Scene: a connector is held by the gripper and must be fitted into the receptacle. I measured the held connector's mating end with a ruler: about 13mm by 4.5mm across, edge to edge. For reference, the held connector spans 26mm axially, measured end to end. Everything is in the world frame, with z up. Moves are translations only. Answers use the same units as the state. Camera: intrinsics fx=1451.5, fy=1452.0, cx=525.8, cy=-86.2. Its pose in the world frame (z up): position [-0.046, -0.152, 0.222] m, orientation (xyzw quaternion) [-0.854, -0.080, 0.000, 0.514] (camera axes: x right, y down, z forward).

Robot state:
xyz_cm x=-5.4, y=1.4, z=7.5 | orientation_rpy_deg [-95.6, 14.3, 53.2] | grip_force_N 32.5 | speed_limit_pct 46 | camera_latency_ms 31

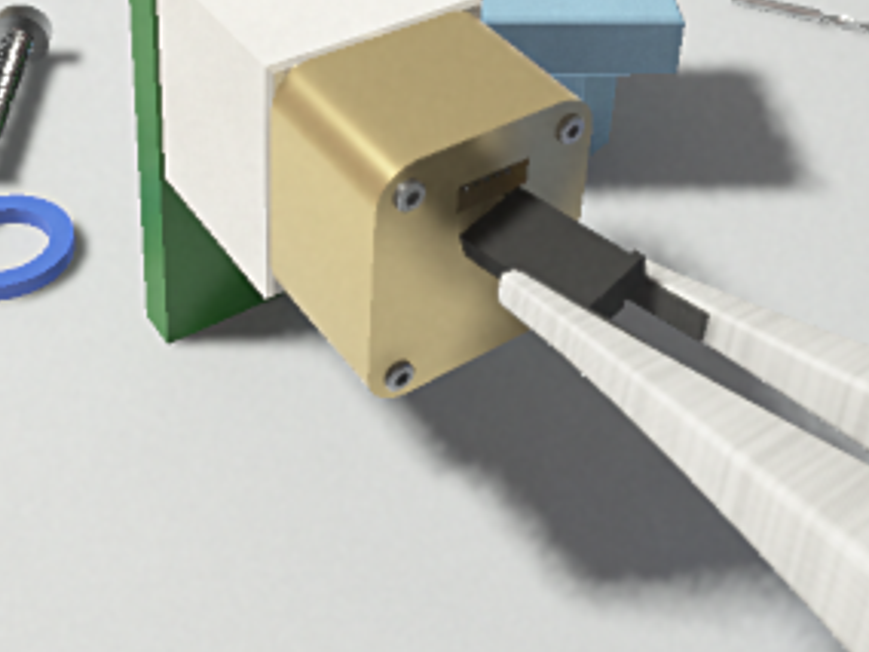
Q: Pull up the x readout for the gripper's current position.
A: -5.4

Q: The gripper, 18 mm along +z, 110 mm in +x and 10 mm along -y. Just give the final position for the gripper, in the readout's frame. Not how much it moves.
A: x=5.6, y=0.4, z=9.3

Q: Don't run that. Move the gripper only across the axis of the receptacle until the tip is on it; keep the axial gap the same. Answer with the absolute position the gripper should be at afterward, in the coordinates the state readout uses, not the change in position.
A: x=-5.3, y=1.5, z=8.0
